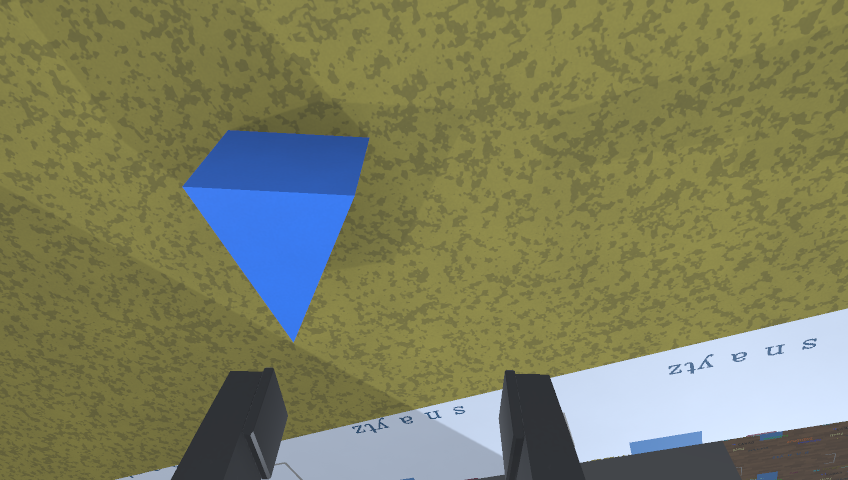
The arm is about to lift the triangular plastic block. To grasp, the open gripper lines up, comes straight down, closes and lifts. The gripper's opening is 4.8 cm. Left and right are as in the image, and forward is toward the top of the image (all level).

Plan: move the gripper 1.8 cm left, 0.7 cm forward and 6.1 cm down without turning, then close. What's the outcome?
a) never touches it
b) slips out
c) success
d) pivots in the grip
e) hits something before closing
e

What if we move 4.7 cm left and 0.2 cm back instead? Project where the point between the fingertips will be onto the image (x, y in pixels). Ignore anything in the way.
(179, 393)

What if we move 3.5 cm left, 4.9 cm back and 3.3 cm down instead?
(299, 397)

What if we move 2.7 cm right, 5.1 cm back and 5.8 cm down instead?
(481, 348)

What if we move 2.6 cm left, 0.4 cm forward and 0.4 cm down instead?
(272, 366)

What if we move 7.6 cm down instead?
(408, 204)

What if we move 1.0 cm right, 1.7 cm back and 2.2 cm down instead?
(435, 364)

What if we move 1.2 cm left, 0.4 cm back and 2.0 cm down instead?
(351, 334)
